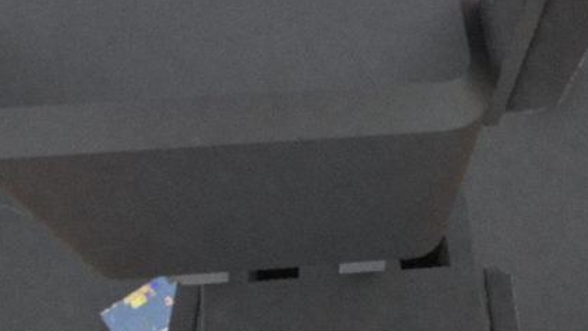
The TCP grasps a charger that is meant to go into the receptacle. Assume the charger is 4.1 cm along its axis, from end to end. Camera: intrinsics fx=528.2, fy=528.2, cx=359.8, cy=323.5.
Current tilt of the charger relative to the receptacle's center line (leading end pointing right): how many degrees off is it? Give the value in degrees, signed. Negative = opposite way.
0

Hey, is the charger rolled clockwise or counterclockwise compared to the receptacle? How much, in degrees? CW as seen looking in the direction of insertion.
0°

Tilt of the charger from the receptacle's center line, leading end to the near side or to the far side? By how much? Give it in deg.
0°
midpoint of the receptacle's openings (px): (348, 258)
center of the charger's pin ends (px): (284, 266)
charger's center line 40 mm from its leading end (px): (217, 33)
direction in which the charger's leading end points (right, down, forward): [-0.02, 0.31, 0.95]

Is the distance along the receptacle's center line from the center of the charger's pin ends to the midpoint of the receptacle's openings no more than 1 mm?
yes
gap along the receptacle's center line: 0.7 mm
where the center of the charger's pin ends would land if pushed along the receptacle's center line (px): (284, 268)
